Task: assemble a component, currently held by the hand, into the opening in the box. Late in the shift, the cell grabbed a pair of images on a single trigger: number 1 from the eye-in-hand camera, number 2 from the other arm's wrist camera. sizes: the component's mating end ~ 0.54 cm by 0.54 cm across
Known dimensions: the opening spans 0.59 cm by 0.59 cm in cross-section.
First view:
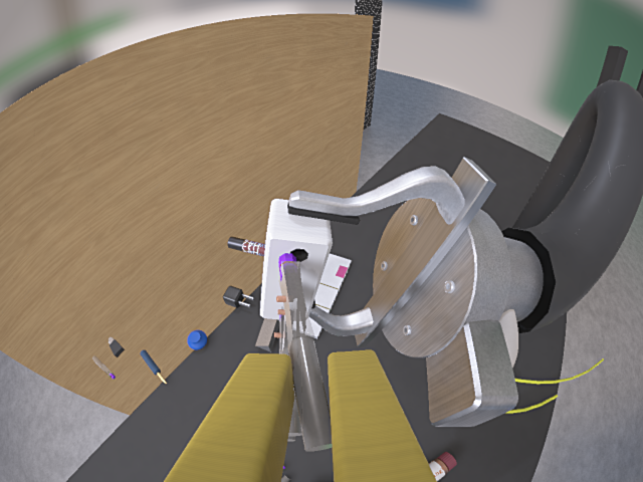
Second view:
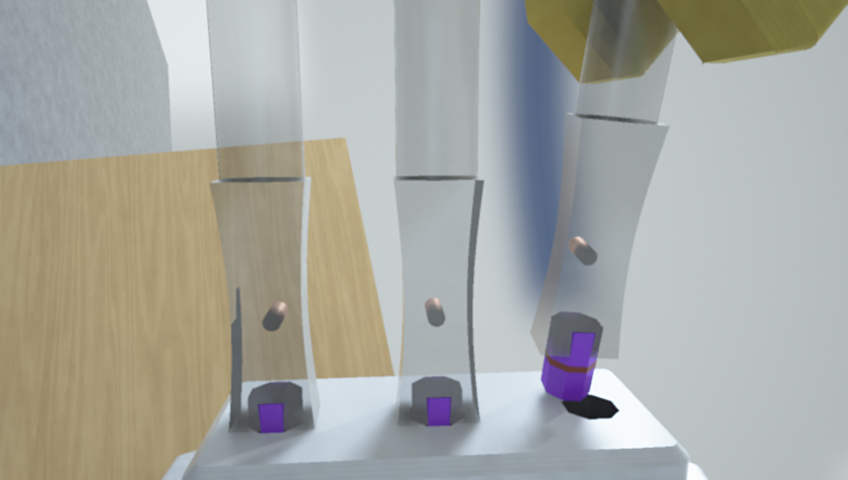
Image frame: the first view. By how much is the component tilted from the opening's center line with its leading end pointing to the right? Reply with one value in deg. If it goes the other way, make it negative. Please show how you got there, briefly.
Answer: Leading end at (287, 259)
50 mm back along its center line: (314, 416)
If it were straight, that would be at (282, 421)
The difference has a component of 31.6 px to the right
At about 4.6 px/mm, that's 31.6 / 4.6 = 6.9 mm
Its rear end leans asin(6.9 / 50) = 8° that way, so its leading end points to the left
Final answer: -8

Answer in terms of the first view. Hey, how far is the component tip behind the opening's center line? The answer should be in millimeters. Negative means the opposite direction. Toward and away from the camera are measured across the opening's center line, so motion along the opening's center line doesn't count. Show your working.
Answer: The first view: leading end at (287, 259), opening at (298, 255)
The second view: leading end at (564, 387), opening at (590, 406)
Let g be the gap along the axis, d the offset away from the first view's camera, and s the offset to the right in the first view
s ≈ -3.8 mm
In the first view it looks 1.3 mm out along the axis: 0.72 g + 0.69 d + 0.02 s = 1.3
In the second view it looks 1.7 mm out along the axis: 0.89 g - 0.21 d - 0.39 s = 1.7
Solving: g = 0.6 mm, d = 1.4 mm
Final answer: 1.4

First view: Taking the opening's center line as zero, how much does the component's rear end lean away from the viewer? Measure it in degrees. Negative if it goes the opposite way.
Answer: -4

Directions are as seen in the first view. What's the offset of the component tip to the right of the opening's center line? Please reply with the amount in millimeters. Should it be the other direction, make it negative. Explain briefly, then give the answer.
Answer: Leading end at (287, 259), opening at (298, 255)
Gap along the axis ≈ 0.6 mm
Pushed straight in, it lands at (287, 257)
Its miss has a component of 11.8 px to the left
Scale that way ≈ 3.11 px/mm
Offset = 11.8 / 3.11 = 3.8 mm
Final answer: -3.8
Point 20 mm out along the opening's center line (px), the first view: (298, 307)
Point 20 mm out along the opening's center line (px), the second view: (600, 231)
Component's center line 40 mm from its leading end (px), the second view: (632, 29)
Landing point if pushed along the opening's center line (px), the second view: (564, 392)
